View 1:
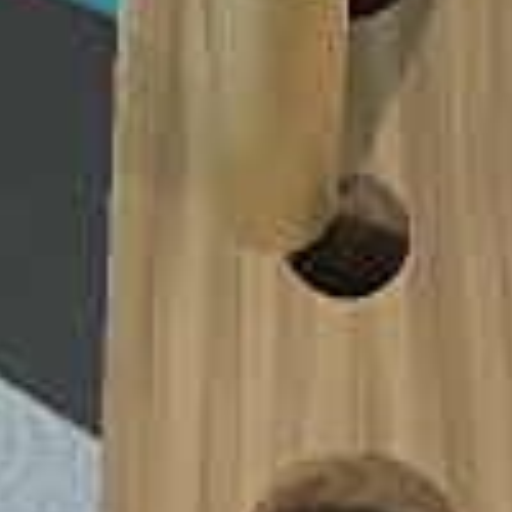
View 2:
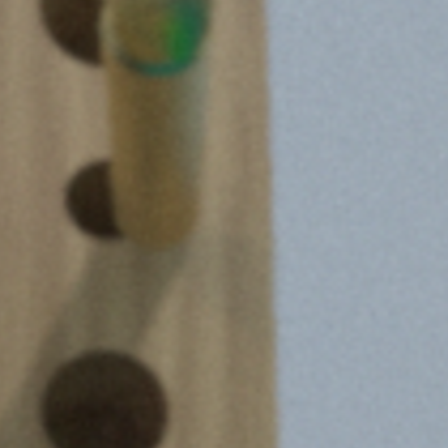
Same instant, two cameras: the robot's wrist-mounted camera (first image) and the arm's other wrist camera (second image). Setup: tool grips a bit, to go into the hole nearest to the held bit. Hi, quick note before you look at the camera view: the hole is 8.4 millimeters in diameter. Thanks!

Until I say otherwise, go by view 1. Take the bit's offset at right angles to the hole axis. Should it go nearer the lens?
Yes
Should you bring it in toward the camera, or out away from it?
In toward the camera
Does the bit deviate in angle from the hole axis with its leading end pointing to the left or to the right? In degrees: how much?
4.5° left
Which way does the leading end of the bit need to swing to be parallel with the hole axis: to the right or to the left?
Right
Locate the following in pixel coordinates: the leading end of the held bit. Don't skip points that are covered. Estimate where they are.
x=275, y=196
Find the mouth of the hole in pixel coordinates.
x=346, y=234
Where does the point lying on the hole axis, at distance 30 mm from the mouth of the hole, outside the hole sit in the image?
x=316, y=64
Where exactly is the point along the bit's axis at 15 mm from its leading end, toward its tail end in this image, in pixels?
x=275, y=114
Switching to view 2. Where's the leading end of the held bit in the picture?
x=157, y=211
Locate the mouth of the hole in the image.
x=107, y=199
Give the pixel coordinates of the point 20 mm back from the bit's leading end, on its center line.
x=157, y=138
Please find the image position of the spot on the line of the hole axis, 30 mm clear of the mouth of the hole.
x=128, y=82
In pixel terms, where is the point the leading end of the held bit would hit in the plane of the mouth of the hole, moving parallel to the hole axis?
x=155, y=218
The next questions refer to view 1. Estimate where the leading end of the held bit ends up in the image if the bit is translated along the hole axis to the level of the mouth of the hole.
x=278, y=209
